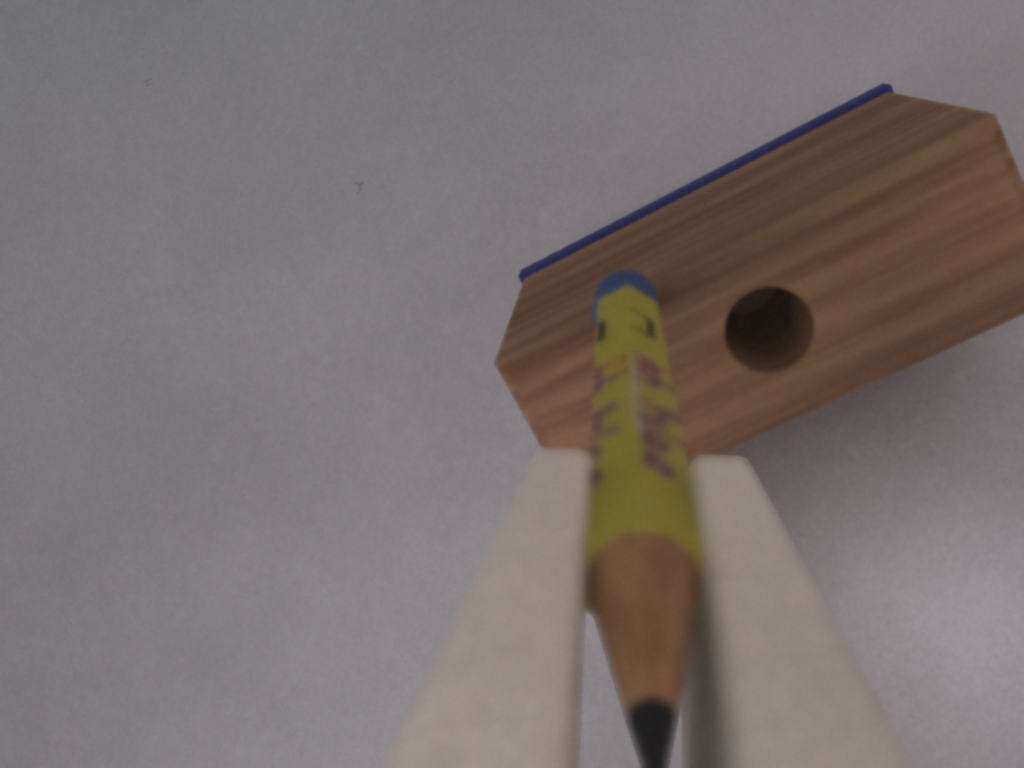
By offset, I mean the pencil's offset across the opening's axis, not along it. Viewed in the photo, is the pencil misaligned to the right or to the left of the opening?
Left
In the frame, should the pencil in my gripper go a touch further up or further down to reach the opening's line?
down
